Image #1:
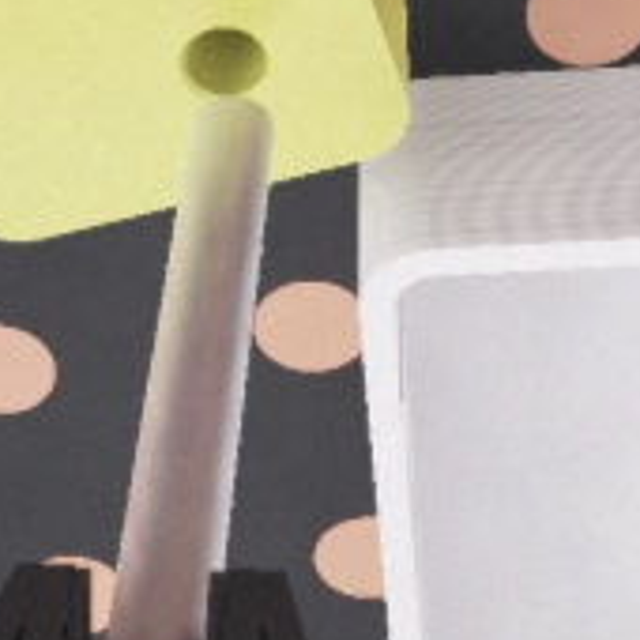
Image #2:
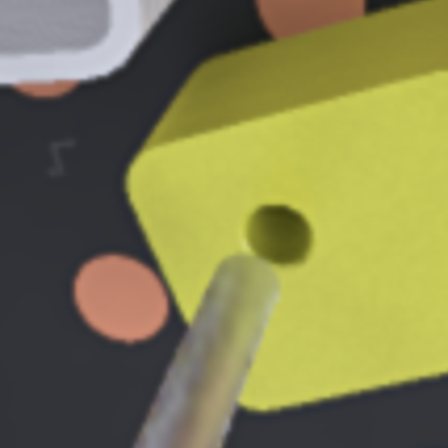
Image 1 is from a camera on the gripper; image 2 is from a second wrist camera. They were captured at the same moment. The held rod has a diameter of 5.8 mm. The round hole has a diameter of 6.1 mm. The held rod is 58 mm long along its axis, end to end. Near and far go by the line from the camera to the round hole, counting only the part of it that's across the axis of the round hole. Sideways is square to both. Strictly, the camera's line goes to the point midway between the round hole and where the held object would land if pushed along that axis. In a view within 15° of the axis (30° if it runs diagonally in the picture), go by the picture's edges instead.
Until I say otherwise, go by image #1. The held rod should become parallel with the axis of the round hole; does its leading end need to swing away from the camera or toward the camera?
away
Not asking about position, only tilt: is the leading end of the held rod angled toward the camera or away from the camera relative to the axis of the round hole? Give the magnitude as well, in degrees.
toward, 3°
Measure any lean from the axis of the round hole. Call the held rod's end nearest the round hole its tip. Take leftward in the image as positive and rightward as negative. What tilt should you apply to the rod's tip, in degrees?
3°
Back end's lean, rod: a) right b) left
b
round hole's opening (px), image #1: (226,65)
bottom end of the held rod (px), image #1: (233,127)
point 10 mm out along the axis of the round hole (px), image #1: (218,153)
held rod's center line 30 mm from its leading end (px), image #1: (183,479)
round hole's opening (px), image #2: (277,237)
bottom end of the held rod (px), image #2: (246,283)
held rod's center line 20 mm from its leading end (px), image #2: (193,408)
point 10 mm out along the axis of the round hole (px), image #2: (249,296)
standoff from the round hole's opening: 8 mm
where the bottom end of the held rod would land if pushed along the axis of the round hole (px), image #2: (267,239)
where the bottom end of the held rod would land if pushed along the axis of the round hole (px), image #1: (238,61)
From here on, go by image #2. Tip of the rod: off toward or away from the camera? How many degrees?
Away, 4°
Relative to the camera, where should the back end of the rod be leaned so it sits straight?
Away from the camera
